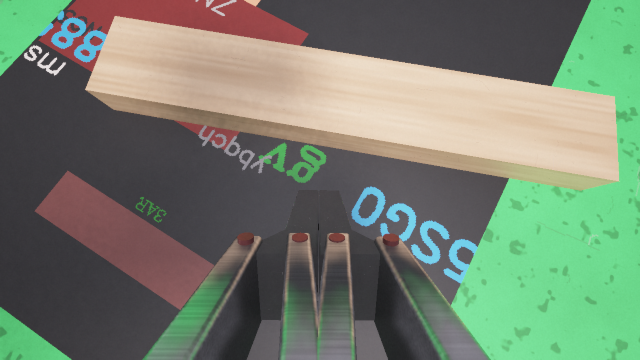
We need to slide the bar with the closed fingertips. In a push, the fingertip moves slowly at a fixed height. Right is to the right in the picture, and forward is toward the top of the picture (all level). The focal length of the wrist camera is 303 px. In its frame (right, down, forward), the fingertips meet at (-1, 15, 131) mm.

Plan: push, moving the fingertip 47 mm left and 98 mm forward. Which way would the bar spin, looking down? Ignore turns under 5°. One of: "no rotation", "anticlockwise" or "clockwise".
clockwise
